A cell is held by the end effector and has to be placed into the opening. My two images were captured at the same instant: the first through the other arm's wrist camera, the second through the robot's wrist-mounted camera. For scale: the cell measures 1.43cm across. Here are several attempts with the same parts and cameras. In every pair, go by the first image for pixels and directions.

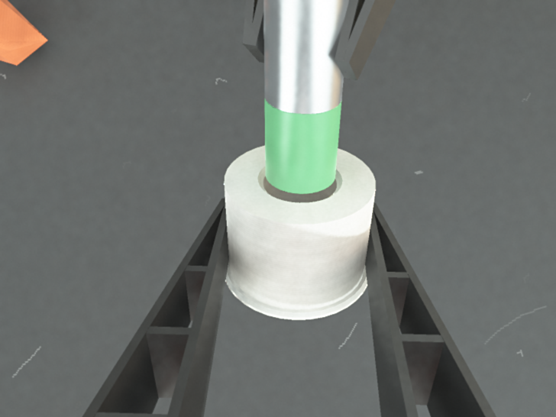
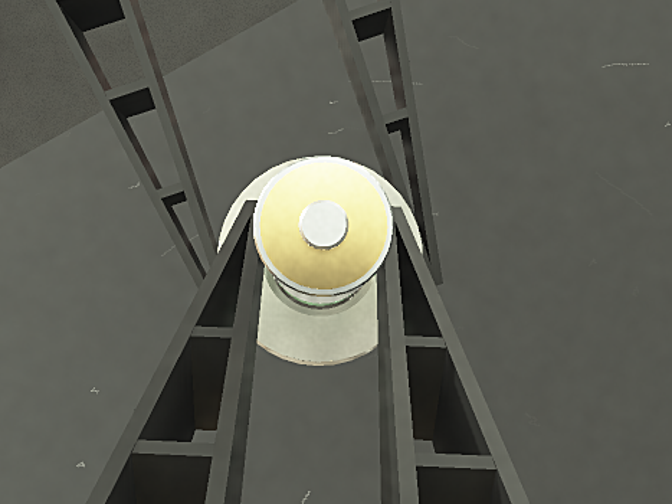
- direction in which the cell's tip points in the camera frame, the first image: [-0.04, 0.79, 0.61]
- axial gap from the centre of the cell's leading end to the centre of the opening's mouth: 1 mm

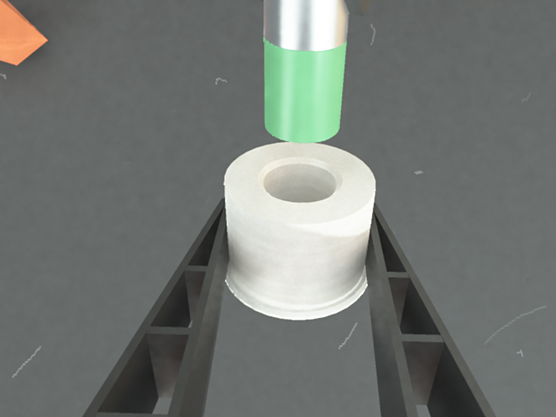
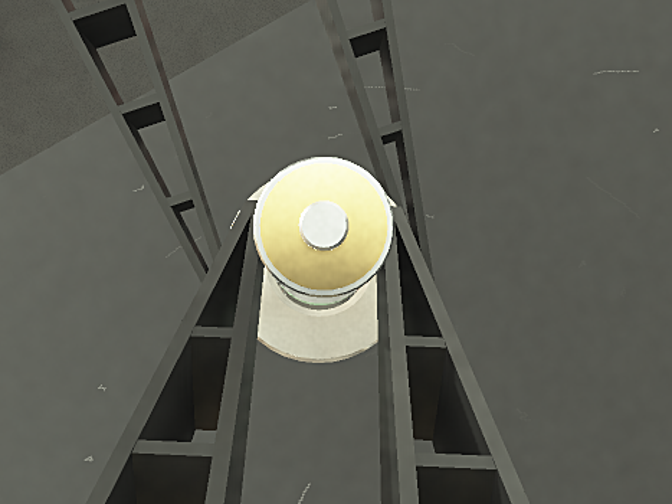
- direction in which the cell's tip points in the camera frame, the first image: [-0.04, 0.79, 0.61]
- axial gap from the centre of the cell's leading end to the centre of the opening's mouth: 12 mm

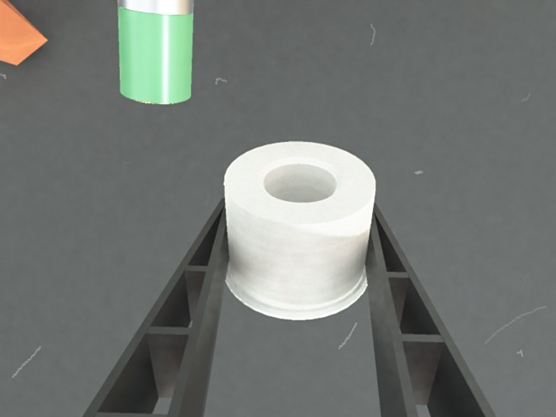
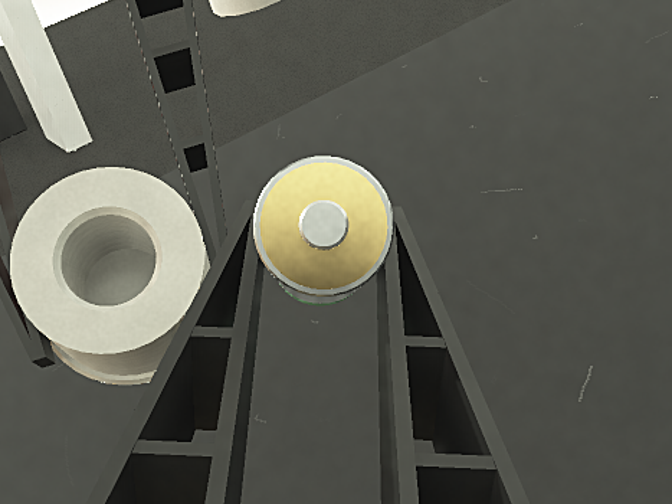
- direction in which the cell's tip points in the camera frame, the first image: [-0.12, 0.88, 0.46]
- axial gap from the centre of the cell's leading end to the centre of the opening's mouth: 11 mm

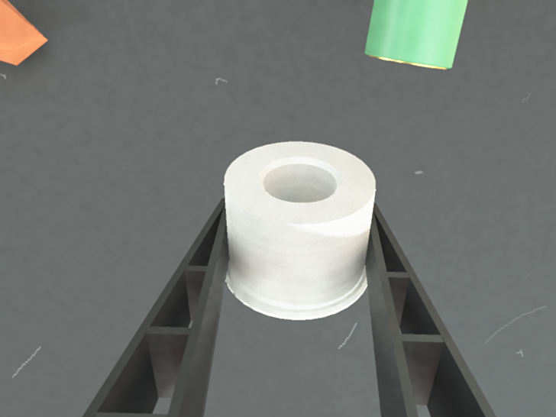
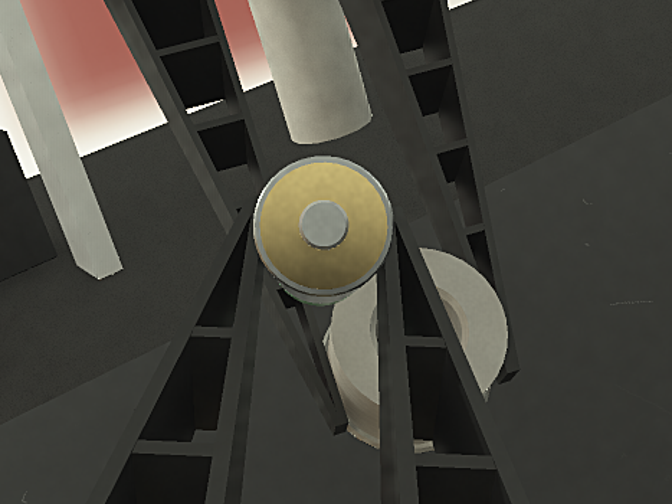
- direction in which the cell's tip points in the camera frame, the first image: [-0.16, 0.93, 0.34]
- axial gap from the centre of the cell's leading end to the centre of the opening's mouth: 28 mm

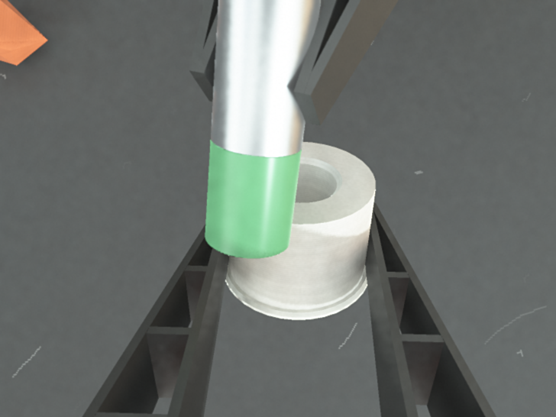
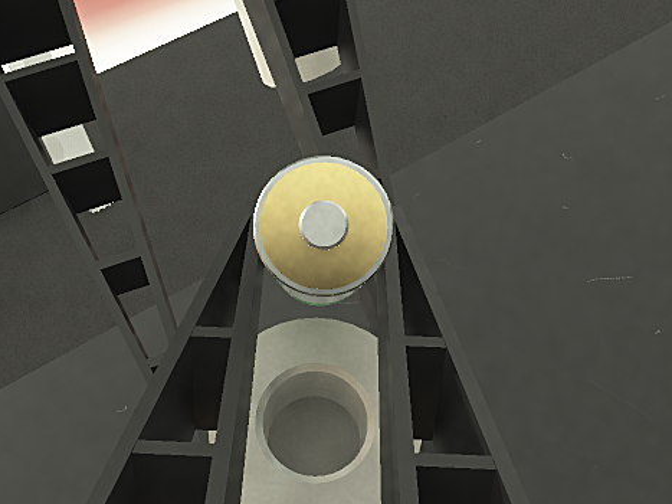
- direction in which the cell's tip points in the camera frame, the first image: [-0.13, 0.90, 0.41]
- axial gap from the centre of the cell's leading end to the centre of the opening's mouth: 2 mm

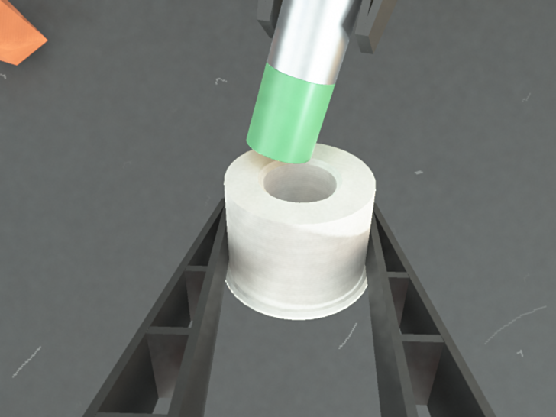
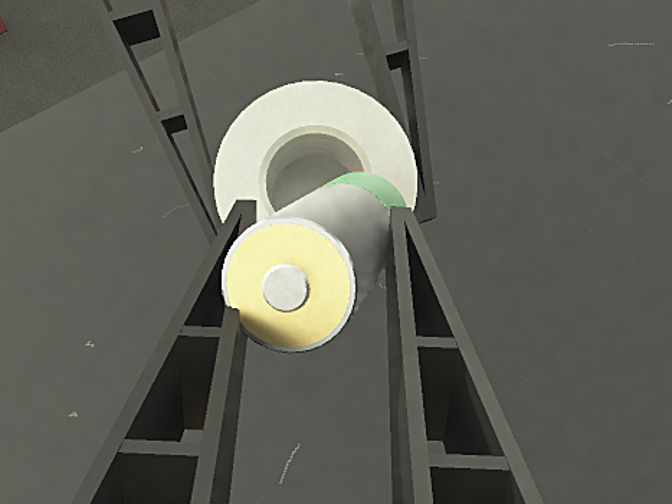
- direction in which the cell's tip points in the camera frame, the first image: [-0.29, 0.85, 0.44]
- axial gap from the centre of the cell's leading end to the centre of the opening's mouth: 2 mm
